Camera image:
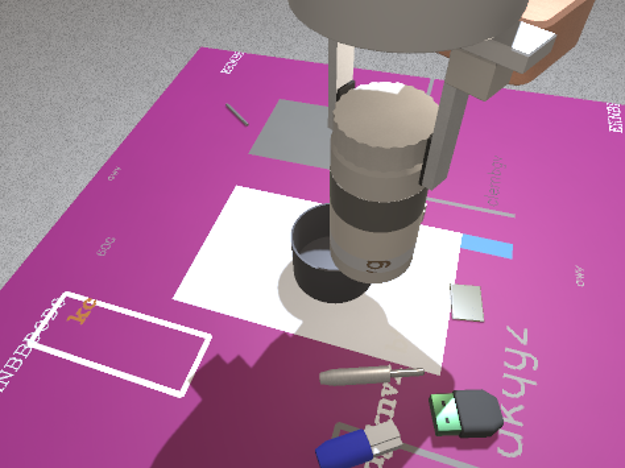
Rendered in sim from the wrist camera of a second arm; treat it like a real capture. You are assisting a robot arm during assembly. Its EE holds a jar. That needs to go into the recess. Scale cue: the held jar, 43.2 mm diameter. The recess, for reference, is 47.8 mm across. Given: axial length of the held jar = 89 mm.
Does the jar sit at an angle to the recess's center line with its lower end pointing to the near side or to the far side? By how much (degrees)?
0 deg

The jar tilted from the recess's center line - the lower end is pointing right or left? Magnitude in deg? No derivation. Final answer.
0 deg

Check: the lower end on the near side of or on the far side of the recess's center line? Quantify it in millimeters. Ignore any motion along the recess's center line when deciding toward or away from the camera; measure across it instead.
near side, 17.2 mm

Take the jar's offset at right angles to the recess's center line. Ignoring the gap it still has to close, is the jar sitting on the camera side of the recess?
Yes

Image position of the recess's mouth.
(334, 235)

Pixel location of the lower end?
(370, 251)

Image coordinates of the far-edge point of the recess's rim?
(337, 204)

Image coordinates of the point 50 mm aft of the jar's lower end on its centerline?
(378, 184)

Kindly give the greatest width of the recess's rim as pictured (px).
84 px

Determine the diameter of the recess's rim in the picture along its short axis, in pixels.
65 px

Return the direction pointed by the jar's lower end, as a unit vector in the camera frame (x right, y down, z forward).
[0.06, 0.64, 0.77]

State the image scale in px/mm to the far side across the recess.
1.4

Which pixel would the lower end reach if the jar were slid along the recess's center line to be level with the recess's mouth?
(369, 262)

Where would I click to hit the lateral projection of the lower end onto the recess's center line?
(334, 223)

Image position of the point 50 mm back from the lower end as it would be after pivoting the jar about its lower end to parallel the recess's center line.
(378, 184)
